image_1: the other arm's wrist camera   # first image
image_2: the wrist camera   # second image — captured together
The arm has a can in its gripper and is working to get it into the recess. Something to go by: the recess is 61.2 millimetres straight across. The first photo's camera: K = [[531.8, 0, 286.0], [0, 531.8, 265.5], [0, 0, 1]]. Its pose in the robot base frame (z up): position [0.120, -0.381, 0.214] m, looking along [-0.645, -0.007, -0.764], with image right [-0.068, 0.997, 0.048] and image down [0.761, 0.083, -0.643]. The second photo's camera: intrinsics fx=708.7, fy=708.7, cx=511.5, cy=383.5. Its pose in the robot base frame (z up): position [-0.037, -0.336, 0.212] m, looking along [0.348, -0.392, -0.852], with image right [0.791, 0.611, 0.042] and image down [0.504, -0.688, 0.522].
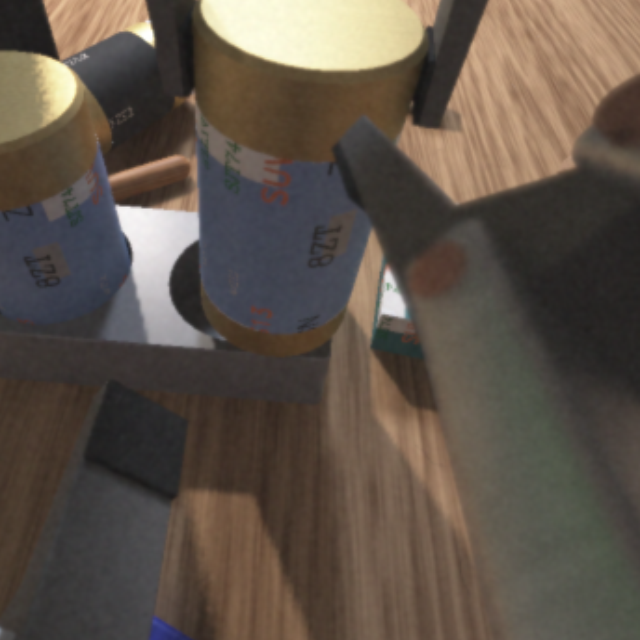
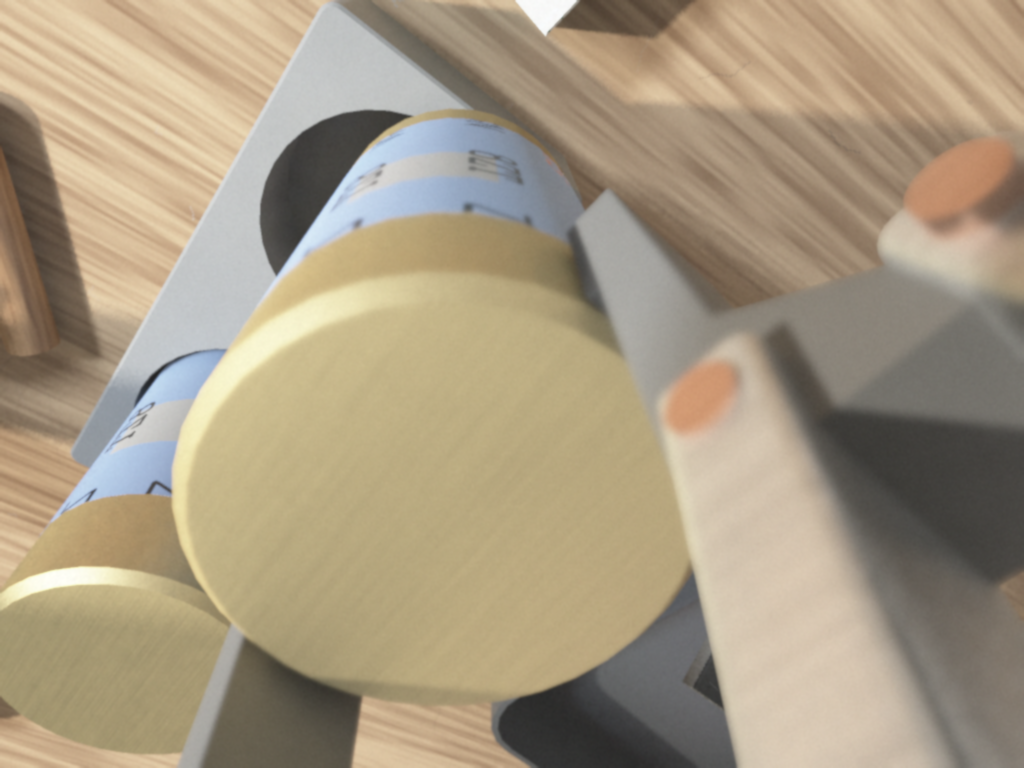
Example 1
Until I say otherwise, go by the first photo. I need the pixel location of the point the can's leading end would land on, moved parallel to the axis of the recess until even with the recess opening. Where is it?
(273, 307)

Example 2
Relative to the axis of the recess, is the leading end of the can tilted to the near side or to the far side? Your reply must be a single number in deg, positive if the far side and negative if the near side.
-1

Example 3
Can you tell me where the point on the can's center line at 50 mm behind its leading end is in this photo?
(287, 203)

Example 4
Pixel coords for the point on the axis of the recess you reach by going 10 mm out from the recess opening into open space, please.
(241, 264)

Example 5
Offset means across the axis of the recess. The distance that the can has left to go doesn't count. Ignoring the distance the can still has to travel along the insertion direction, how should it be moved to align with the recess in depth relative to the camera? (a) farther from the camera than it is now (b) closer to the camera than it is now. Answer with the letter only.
a

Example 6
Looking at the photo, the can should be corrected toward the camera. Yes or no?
No

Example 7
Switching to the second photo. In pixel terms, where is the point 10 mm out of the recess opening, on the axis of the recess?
(378, 251)

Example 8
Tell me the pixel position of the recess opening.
(383, 236)

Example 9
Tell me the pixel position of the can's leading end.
(459, 232)

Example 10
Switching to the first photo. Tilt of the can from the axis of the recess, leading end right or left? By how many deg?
left, 3 degrees

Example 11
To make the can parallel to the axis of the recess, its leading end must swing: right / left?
right

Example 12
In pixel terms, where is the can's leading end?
(274, 297)

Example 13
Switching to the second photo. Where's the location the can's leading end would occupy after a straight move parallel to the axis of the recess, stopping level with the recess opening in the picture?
(459, 222)

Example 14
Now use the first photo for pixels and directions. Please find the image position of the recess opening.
(242, 279)

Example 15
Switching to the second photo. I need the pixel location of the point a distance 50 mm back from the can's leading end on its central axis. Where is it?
(456, 311)

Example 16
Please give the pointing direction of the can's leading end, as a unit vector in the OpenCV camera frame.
[-0.06, -0.48, 0.88]

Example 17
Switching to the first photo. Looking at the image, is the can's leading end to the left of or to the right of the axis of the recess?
right

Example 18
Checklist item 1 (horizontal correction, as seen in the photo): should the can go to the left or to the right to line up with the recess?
Left

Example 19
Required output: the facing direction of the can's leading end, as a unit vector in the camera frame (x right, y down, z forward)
[-0.10, 0.65, 0.75]

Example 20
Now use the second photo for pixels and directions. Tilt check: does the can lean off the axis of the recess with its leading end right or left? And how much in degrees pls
0 degrees

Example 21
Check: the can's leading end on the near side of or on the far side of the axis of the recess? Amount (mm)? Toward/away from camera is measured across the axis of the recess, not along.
near side, 8 mm

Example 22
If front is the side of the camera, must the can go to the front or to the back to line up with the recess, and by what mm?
To the back, 8 mm.
